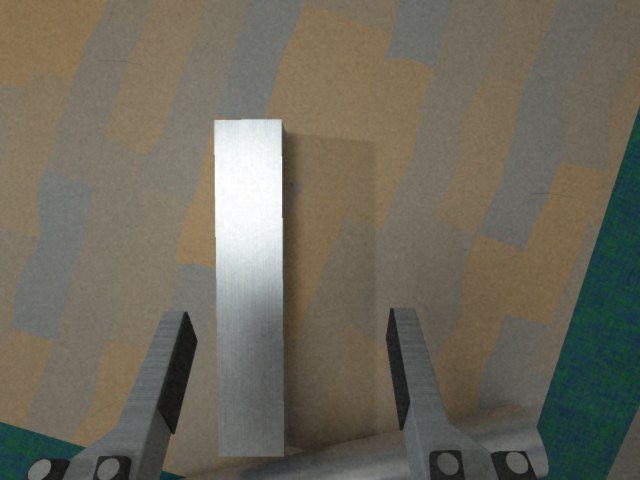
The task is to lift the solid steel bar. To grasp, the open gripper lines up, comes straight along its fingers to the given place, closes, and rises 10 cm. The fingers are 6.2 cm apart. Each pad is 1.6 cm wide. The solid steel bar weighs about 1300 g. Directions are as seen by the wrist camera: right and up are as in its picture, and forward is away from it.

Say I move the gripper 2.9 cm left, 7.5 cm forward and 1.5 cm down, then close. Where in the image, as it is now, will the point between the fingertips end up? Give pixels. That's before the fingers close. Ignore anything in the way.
(243, 323)

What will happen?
The fingers miss it, and close on air.

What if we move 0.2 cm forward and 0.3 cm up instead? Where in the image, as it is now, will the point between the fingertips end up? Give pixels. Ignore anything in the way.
(289, 313)

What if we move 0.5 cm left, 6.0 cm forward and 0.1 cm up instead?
(288, 297)

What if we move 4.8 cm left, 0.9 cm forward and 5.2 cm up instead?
(150, 167)

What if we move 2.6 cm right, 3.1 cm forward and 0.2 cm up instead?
(361, 302)

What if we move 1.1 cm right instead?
(324, 324)

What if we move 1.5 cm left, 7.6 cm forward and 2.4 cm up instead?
(270, 246)

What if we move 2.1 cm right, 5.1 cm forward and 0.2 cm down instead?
(345, 304)
